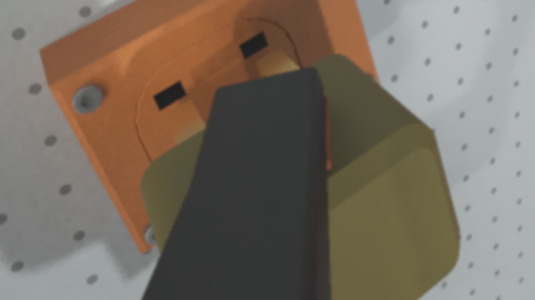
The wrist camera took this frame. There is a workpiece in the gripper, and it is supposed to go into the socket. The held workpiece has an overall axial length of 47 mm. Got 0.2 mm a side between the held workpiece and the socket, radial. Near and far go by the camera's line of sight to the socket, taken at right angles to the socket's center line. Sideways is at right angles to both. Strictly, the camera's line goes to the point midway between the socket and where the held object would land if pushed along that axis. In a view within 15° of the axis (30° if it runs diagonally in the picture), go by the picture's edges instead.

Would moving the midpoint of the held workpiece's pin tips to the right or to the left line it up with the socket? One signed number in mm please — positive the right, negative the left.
0.1

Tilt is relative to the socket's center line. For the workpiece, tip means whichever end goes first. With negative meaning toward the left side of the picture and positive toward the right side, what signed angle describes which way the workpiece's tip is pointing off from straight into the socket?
+2.8°

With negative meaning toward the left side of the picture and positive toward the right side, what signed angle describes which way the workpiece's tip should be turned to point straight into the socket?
-2.8°

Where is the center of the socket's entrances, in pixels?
(226, 100)

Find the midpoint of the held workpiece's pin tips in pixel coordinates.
(239, 118)

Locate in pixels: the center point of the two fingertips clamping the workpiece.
(303, 181)

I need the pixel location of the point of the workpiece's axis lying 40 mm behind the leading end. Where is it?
(325, 249)

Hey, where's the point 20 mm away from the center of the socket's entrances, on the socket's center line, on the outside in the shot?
(263, 148)

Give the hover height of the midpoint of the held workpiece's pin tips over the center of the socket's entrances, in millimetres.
7.9 mm

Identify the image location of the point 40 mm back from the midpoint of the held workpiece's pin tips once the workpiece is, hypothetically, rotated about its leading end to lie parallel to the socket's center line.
(336, 242)

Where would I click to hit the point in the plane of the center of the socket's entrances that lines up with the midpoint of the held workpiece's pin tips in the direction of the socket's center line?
(225, 101)
